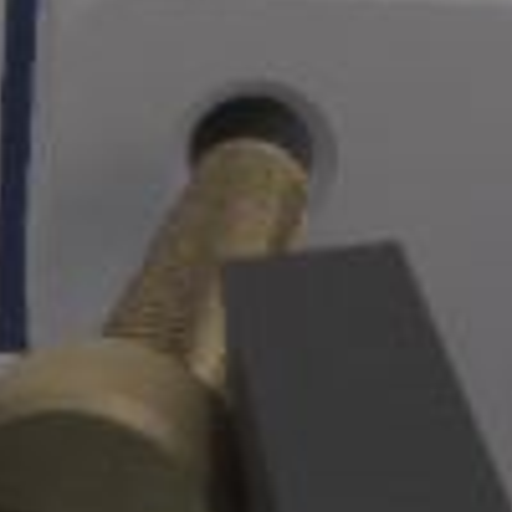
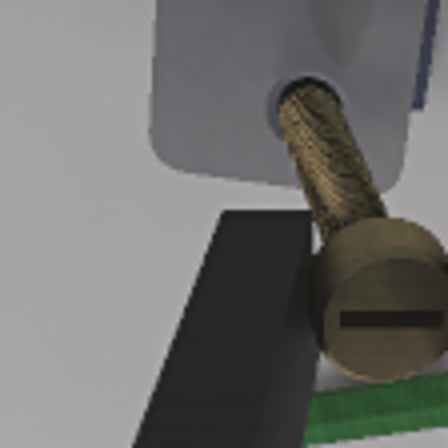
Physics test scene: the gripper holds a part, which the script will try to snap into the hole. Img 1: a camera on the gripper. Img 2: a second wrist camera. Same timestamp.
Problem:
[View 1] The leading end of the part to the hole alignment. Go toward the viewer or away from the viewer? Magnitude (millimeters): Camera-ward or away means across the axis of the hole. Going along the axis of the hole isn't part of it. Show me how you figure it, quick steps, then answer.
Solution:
View 1: tip at [250, 195], hole at [252, 161]
View 2: tip at [309, 115], hole at [308, 111]
Let g be the gap along the axis, d the offset away from view 1's camera, and s the offset to the right in view 1
s ≈ -0.8 mm
In view 1 it looks 2.1 mm out along the axis: 0.32 g + 0.95 d + 0.01 s = 2.1
In view 2 it looks 0.4 mm out along the axis: 0.43 g - 0.79 d + 0.44 s = 0.4
Solving: g = 3.6 mm, d = 1.0 mm
Answer: 1.0 mm toward
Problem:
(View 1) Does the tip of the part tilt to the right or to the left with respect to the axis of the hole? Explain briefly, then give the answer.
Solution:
Tip at [250, 195]
30 mm back along its center line: [157, 381]
If it were straight, that would be at [308, 375]
The difference has a component of 145.9 px to the left
At about 18.61 px/mm, that's 145.9 / 18.61 = 7.8 mm
Its rear end leans asin(7.8 / 30) = 15° that way, so its tip points to the right
Answer: right
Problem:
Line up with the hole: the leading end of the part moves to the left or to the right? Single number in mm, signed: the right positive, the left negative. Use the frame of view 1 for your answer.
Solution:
0.8
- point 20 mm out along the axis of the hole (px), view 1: [287, 266]
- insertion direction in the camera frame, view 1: [0.02, -0.21, 0.98]
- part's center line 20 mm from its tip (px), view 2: [338, 185]
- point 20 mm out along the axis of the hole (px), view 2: [289, 182]
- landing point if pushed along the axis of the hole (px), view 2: [312, 103]
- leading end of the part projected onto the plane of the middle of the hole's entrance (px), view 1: [244, 178]
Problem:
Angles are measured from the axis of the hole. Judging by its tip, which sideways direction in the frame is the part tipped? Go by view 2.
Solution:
Left
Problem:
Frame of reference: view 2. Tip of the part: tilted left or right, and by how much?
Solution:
Left by 15°
